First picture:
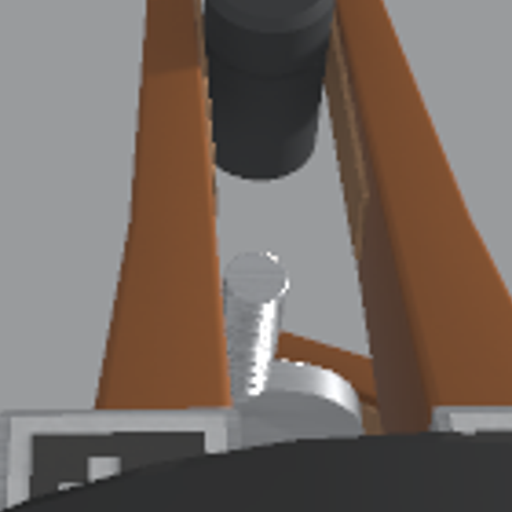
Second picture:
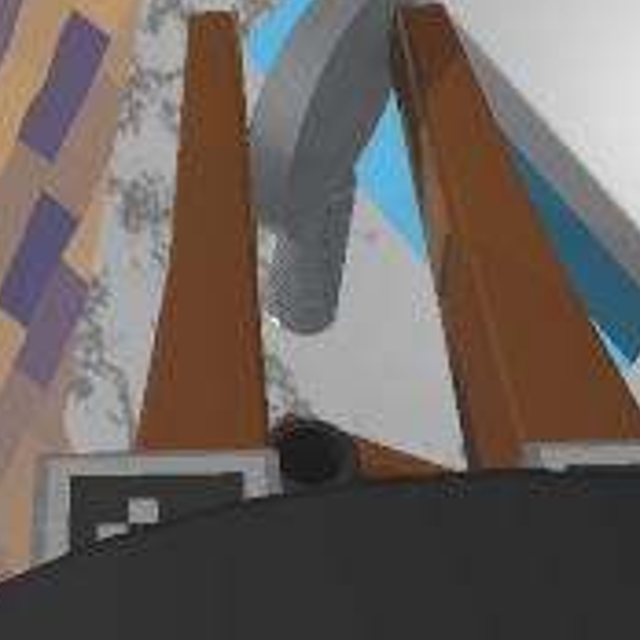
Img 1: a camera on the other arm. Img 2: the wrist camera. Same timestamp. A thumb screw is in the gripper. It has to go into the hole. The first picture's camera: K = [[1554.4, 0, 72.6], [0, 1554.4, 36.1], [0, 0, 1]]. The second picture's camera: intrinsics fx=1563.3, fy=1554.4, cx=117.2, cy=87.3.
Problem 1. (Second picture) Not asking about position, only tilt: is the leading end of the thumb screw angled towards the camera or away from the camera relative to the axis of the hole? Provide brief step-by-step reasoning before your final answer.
If it were straight, the thumb screw would be seen about 42° from end-on
It's seen about 44° from end-on
Its rear end leans 44 - 42 = 2° away from the camera, so its leading end points towards the camera
Answer: Towards
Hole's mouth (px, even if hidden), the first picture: (256, 136)
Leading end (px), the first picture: (256, 276)
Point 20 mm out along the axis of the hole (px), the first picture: (247, 245)
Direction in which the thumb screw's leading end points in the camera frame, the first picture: [0.02, -0.72, -0.69]
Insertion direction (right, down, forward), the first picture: [-0.03, -0.69, -0.73]
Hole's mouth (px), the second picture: (309, 456)
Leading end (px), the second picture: (301, 313)
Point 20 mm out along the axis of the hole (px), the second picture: (315, 352)
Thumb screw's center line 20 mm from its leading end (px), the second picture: (319, 184)
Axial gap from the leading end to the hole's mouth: 28.2 mm
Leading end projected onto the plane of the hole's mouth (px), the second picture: (295, 462)
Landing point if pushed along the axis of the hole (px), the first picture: (271, 127)
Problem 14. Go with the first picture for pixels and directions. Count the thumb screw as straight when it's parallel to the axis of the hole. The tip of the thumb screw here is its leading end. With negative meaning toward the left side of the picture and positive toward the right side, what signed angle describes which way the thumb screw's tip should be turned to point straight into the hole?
-3°
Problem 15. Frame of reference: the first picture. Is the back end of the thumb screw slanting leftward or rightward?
It slants leftward.
